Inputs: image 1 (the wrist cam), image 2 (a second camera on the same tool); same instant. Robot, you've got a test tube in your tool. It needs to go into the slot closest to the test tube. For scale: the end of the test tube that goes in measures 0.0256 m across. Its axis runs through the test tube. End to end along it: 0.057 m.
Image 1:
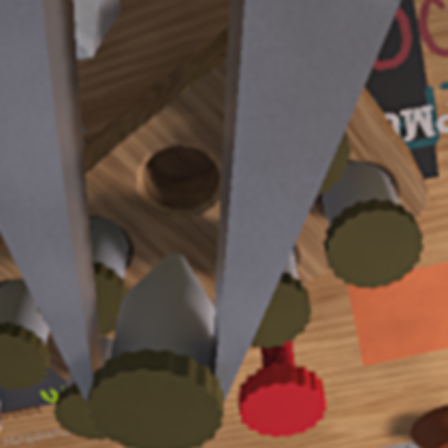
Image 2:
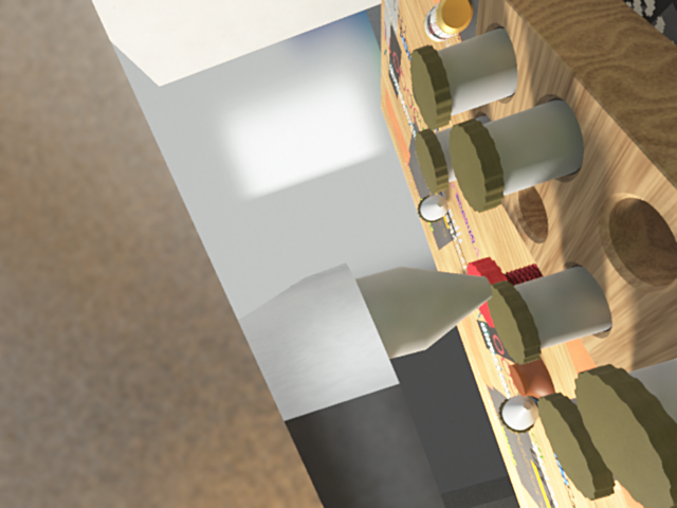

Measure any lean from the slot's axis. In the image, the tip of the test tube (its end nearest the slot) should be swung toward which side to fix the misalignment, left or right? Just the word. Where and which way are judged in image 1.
left
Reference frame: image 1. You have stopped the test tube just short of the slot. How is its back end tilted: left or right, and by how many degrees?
Left, 3°
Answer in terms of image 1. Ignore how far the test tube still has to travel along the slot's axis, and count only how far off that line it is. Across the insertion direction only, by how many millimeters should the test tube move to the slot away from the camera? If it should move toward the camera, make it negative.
-1.0 mm
